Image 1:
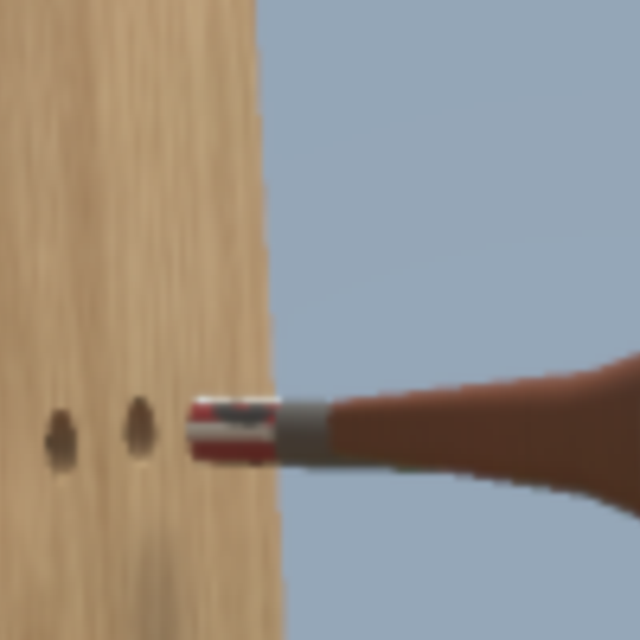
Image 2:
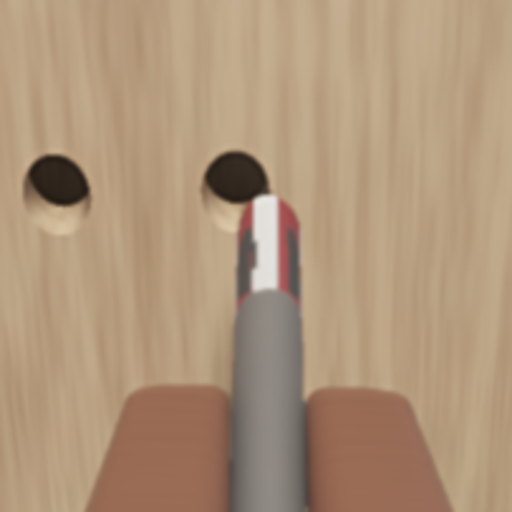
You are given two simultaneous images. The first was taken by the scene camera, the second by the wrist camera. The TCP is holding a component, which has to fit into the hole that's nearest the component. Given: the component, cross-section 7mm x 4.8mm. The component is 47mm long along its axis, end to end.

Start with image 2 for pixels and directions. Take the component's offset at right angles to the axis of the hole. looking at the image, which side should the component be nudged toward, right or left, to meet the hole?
left

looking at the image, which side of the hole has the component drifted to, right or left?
right

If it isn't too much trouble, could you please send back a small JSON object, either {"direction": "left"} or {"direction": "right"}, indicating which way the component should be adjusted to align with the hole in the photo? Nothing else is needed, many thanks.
{"direction": "left"}
